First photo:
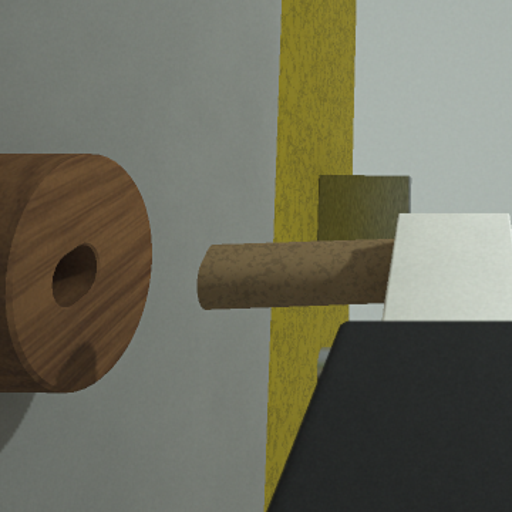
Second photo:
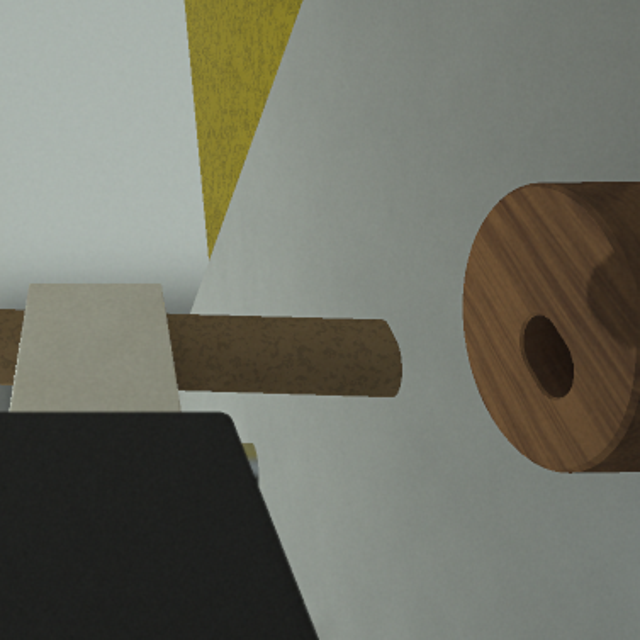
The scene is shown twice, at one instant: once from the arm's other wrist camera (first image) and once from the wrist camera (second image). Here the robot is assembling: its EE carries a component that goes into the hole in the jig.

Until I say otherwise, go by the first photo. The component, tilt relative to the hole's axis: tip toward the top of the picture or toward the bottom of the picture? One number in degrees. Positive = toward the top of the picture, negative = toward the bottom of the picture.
-2

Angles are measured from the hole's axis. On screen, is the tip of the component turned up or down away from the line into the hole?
down

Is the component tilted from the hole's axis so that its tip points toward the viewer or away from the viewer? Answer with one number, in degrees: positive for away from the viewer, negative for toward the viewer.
-3

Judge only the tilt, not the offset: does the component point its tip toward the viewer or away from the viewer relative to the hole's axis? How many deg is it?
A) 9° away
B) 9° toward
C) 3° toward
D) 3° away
C

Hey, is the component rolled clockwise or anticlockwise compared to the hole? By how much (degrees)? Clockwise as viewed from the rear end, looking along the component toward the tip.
anticlockwise, 12°

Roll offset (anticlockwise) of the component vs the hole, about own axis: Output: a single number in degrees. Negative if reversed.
12
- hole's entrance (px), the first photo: (77, 275)
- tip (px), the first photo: (209, 276)
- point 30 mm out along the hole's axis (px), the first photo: (233, 276)
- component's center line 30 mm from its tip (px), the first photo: (367, 271)
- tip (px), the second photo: (387, 357)
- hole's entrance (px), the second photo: (545, 355)
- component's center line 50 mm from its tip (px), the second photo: (74, 348)
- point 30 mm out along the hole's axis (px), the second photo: (358, 358)
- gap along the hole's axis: 25.5 mm
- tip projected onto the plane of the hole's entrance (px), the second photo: (544, 355)
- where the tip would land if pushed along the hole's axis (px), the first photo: (77, 275)

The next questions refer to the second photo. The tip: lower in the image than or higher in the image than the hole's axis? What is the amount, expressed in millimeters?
higher, 0.1 mm

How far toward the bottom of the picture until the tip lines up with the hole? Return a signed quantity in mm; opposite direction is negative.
0.1

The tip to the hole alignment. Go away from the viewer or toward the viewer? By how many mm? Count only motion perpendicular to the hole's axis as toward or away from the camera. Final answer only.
0.0 mm

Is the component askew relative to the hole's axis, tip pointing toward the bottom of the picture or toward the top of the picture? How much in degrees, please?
down, 3°

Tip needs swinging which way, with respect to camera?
Away from the camera.
